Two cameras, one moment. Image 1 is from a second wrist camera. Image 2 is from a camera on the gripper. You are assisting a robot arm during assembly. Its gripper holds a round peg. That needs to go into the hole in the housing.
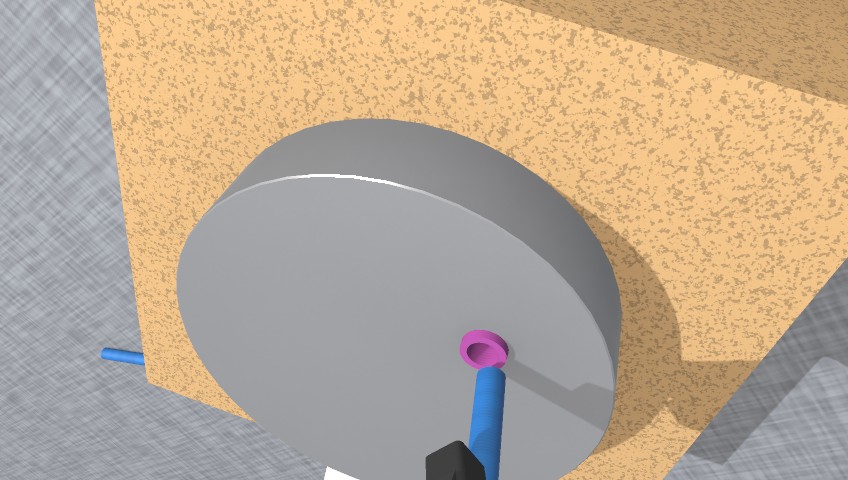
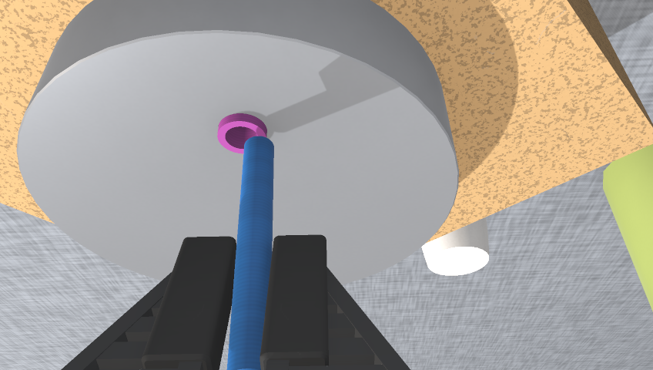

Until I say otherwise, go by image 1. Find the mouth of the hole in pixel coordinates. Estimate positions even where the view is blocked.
(482, 354)
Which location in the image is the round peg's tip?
(491, 375)
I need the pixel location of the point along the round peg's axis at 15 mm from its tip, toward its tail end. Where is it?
(485, 436)
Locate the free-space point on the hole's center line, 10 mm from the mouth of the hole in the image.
(471, 392)
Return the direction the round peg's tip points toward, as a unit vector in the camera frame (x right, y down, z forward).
[0.15, -0.59, 0.79]
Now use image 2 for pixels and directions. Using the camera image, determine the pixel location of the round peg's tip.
(259, 146)
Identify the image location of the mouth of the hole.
(242, 138)
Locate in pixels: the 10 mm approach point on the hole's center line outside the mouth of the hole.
(237, 177)
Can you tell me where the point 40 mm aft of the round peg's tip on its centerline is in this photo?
(250, 330)
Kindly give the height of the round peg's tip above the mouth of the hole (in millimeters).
2.6 mm
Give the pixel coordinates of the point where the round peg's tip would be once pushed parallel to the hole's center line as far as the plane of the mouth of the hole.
(260, 136)
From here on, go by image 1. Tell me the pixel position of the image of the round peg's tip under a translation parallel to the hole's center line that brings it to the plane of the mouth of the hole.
(493, 365)
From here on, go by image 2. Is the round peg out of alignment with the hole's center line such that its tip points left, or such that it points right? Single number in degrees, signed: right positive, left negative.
-1
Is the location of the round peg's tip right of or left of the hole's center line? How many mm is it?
right, 3.5 mm
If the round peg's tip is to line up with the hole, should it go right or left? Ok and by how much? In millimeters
left, 3.5 mm
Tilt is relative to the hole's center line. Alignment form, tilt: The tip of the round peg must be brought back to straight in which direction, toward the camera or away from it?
The tip must be brought back 8° toward the camera.
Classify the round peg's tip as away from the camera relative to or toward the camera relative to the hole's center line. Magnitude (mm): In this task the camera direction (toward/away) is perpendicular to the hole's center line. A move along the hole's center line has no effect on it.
toward, 1.1 mm
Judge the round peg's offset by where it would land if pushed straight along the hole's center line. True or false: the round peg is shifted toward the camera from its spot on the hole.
True
